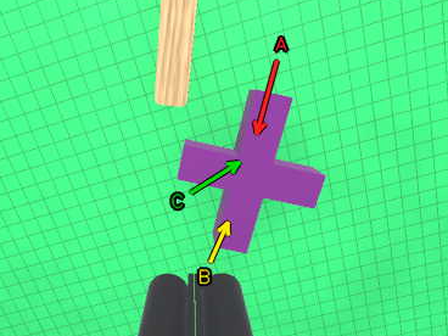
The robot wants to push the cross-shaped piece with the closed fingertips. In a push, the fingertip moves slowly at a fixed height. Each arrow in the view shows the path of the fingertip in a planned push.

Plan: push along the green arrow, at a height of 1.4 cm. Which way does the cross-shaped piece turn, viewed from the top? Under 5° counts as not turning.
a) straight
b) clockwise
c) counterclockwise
b

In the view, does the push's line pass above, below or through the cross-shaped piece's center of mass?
Above it

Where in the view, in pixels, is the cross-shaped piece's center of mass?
(247, 172)

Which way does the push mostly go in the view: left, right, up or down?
right

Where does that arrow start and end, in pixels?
From (191, 192) to (238, 162)
